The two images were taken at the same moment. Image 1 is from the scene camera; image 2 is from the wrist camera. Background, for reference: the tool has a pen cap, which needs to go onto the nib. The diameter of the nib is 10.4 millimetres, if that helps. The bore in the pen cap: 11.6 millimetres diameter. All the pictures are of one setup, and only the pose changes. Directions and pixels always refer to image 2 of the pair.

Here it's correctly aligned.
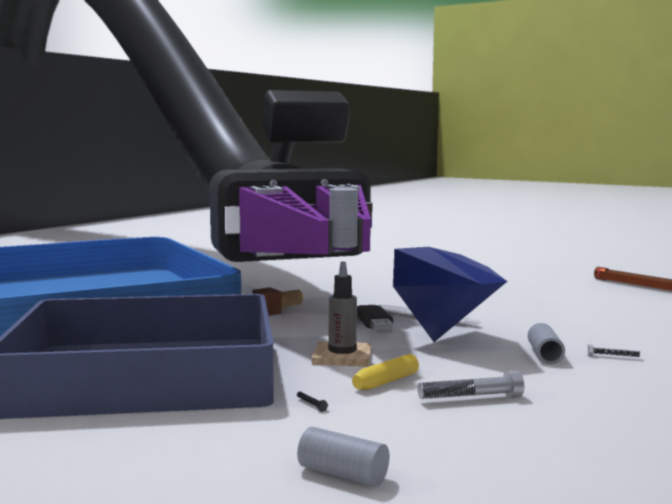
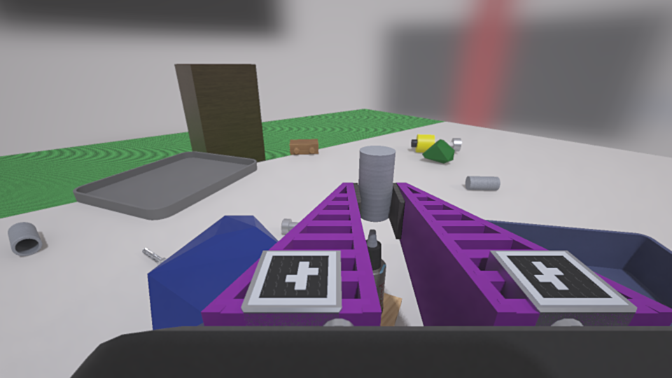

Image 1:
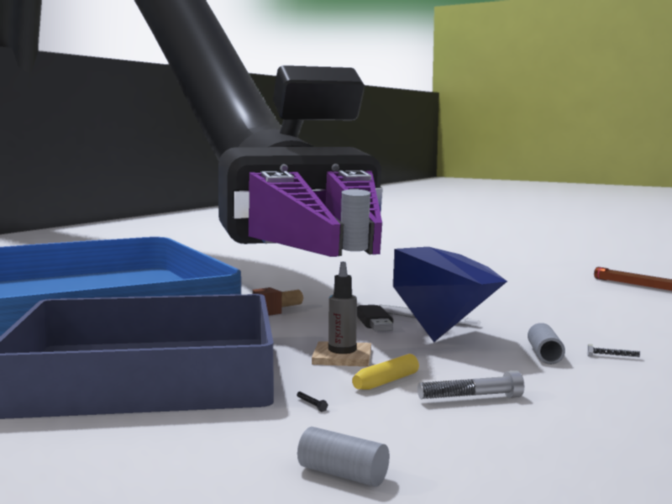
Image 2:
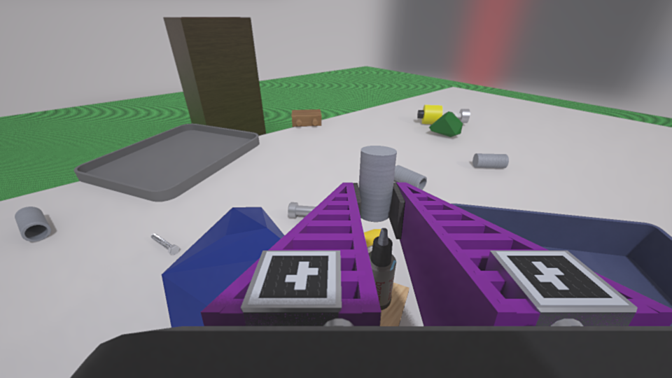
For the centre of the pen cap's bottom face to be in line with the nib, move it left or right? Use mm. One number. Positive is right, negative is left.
5.7
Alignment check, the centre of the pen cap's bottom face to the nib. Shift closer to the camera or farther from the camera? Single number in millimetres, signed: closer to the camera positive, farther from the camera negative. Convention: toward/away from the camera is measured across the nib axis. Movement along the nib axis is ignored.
0.7
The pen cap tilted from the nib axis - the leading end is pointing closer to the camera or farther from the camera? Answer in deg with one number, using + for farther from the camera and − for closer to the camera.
-8
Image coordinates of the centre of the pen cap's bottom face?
x=373, y=214
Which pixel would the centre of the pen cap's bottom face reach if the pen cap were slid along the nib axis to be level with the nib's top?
x=372, y=227
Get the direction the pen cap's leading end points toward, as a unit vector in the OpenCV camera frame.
[-0.02, 0.92, 0.40]

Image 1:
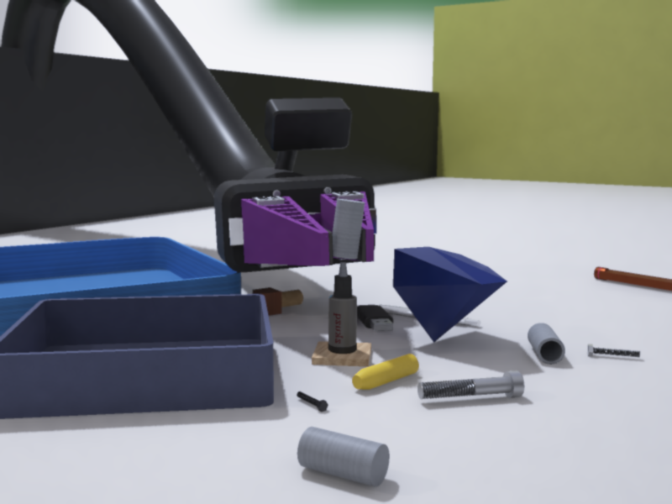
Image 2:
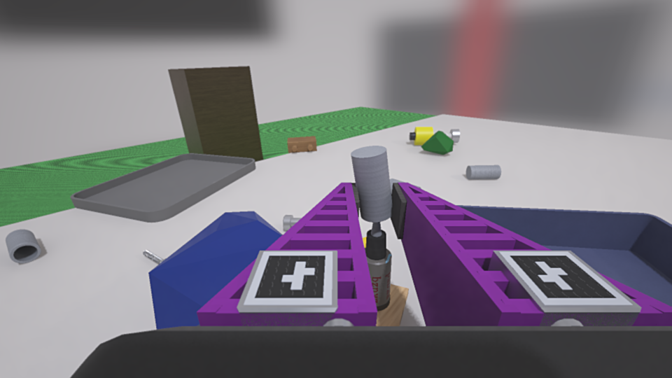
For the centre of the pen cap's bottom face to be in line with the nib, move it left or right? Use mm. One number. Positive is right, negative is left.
0.0
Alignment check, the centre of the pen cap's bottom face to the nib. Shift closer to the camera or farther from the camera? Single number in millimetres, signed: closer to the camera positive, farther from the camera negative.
0.1
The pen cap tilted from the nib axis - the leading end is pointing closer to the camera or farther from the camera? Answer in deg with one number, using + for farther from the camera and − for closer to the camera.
2
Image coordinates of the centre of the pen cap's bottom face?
x=376, y=214
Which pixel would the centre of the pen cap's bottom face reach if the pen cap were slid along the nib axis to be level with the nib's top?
x=376, y=219
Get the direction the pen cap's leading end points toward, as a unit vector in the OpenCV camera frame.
[0.17, 0.90, 0.41]

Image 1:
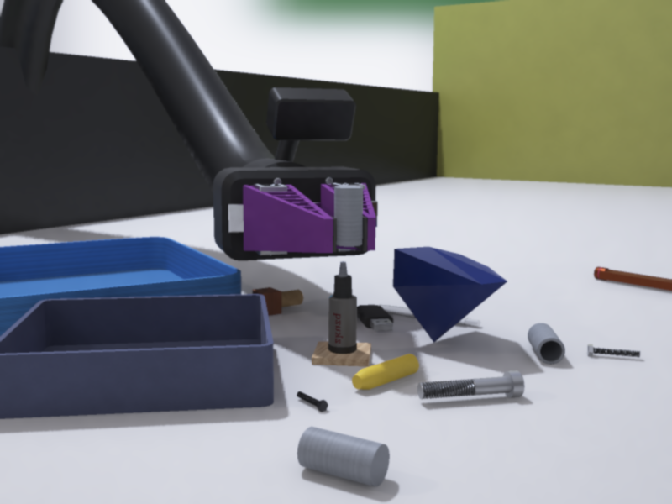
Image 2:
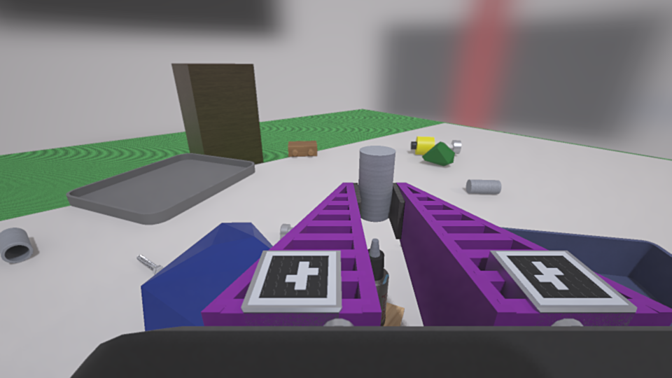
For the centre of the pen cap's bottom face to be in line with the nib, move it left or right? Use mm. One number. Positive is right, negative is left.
1.6
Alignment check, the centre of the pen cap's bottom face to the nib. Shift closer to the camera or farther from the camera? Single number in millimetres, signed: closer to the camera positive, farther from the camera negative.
5.4
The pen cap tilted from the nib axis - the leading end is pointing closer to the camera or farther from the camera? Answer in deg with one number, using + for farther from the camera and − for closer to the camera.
0
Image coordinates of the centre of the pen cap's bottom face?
x=373, y=214
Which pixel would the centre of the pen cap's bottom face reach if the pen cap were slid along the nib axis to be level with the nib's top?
x=372, y=233
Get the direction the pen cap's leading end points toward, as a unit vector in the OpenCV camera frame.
[0.00, 0.92, 0.40]

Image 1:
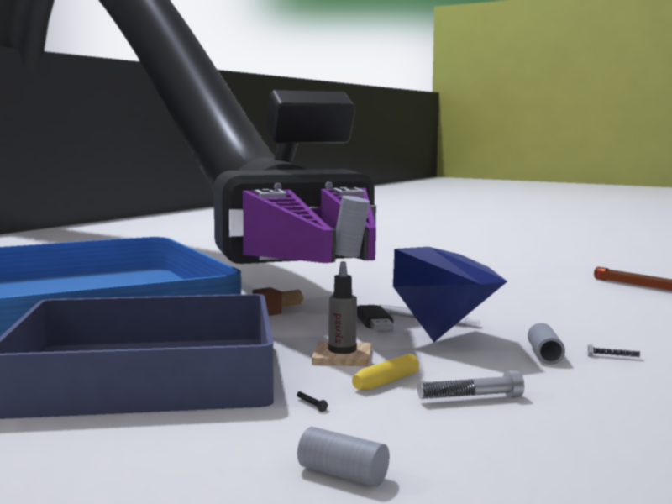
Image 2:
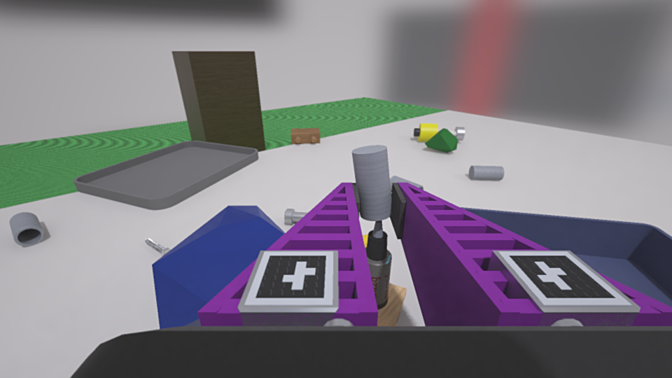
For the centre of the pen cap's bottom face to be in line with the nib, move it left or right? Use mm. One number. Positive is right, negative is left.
1.4
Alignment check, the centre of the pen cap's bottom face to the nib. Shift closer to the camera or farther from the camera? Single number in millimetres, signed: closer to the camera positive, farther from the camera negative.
-0.9
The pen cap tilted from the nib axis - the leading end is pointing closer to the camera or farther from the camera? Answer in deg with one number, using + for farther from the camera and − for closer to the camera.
-5
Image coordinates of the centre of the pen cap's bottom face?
x=376, y=214
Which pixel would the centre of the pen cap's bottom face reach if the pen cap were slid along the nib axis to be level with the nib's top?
x=375, y=222
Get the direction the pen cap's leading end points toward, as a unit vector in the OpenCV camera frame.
[0.15, 0.93, 0.33]

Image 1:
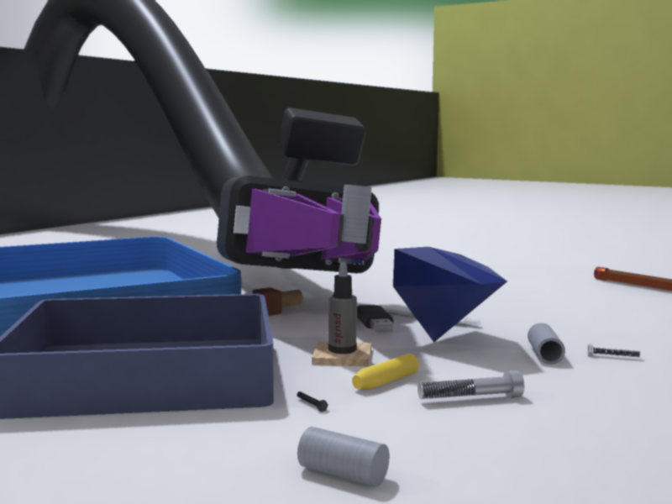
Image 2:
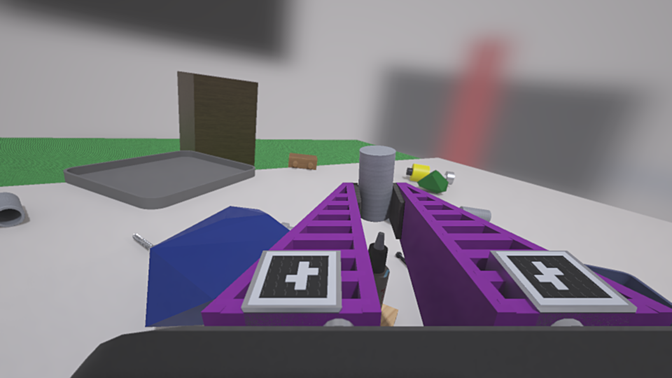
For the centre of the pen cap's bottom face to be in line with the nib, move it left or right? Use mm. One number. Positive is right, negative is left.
5.3
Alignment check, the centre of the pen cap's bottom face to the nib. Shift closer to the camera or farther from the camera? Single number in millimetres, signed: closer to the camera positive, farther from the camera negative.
-3.5
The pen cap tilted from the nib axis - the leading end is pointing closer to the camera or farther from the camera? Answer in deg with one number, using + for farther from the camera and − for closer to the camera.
7
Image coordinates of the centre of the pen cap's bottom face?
x=373, y=214
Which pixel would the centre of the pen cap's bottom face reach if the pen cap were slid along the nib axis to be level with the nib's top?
x=369, y=234
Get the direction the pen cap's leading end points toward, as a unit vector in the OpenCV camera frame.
[0.00, 0.92, 0.40]
